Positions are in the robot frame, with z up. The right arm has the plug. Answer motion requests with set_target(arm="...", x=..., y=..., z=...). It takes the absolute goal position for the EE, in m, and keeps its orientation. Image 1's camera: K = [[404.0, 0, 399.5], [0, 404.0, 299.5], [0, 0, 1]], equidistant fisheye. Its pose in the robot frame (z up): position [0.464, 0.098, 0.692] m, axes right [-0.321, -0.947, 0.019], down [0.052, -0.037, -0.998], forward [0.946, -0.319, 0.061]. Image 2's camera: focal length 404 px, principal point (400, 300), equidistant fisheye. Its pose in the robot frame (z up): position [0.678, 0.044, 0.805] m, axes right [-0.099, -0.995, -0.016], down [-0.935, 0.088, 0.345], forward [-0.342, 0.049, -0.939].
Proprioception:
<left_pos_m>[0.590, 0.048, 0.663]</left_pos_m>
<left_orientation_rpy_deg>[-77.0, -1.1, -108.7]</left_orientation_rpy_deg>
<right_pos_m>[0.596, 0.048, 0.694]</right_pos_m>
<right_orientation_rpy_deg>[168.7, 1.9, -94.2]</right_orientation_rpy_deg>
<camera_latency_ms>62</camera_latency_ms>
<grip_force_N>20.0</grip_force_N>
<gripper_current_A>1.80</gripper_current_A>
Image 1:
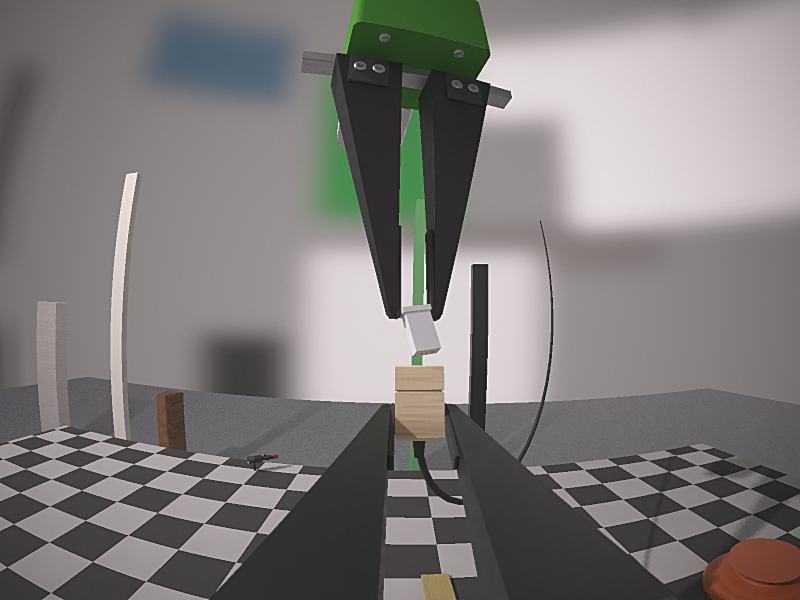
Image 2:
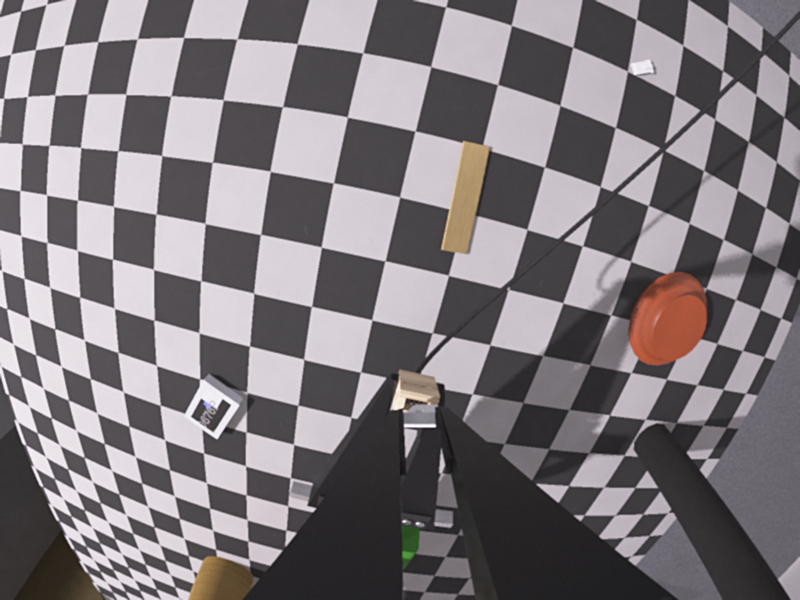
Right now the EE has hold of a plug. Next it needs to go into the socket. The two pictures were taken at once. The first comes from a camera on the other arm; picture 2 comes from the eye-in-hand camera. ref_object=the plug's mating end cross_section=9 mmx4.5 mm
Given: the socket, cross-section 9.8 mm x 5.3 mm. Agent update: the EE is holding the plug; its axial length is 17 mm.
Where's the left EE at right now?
[0.590, 0.048, 0.663]
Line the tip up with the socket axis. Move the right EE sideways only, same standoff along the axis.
set_target(arm="right", x=0.596, y=0.051, z=0.694)
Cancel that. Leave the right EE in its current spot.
set_target(arm="right", x=0.596, y=0.048, z=0.694)
